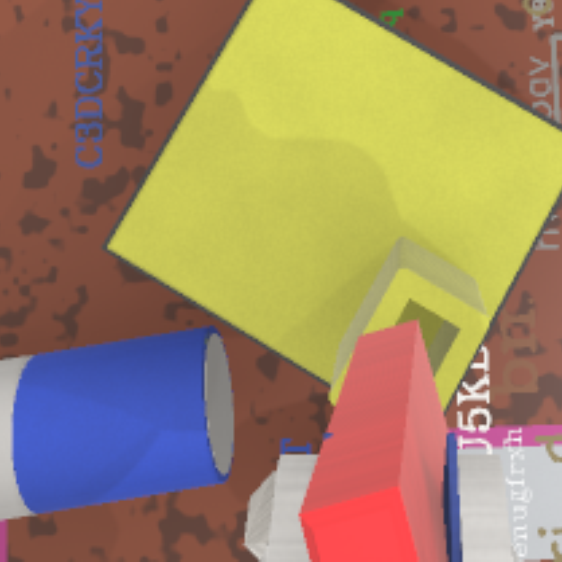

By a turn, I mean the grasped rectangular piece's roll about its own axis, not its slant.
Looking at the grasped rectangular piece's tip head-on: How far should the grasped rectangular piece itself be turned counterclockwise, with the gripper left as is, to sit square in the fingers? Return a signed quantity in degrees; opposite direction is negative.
+16
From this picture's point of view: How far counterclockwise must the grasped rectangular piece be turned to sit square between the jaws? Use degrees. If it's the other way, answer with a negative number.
-16
